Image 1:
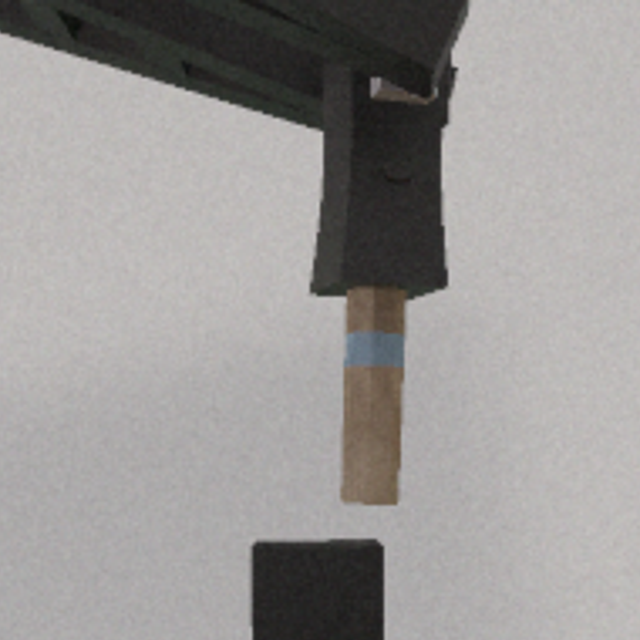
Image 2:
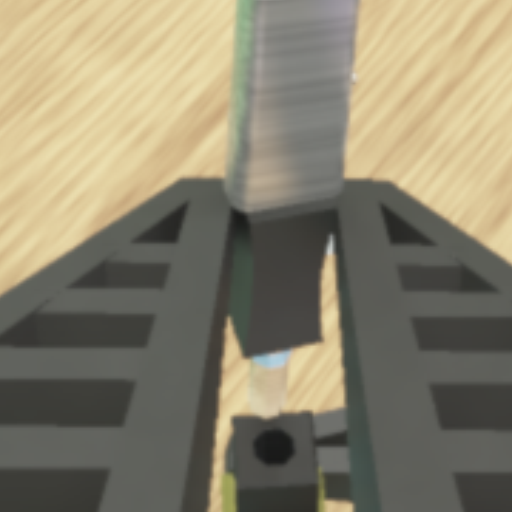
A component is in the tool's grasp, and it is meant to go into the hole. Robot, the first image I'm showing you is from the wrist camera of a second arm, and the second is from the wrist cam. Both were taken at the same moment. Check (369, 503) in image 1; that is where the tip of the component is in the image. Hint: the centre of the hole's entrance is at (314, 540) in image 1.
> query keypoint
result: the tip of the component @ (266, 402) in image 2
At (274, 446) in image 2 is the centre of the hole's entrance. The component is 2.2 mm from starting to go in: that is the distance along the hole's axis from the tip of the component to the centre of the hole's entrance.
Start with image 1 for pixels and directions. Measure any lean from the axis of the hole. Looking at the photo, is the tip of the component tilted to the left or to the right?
To the left.

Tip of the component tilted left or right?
Left

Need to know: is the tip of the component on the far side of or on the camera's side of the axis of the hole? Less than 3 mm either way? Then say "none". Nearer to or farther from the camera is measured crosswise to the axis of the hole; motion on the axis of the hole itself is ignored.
none

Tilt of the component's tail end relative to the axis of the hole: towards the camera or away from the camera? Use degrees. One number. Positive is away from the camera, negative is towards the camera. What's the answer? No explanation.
-2.9

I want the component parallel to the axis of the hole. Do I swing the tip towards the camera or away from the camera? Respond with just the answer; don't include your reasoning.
Towards
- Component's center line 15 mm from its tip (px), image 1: (377, 252)
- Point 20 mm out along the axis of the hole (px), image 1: (311, 204)
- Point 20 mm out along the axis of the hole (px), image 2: (274, 324)
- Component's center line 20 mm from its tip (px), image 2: (277, 268)
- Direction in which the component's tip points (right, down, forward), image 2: [-0.06, 0.69, 0.72]
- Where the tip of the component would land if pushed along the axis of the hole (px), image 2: (266, 415)
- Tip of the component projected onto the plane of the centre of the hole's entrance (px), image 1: (369, 539)
